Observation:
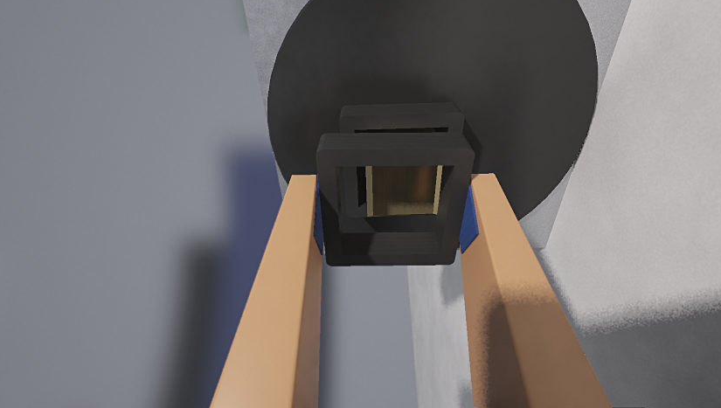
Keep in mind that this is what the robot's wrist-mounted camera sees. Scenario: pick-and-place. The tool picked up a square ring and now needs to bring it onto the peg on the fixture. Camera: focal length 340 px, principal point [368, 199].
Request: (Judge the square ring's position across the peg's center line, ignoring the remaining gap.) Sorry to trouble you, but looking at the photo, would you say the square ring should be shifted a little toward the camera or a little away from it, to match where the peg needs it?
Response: away
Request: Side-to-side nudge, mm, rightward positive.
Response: 5 mm
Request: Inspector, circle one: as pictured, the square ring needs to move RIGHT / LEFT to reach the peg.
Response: Right
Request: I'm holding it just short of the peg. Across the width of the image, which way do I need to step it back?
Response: To the right.
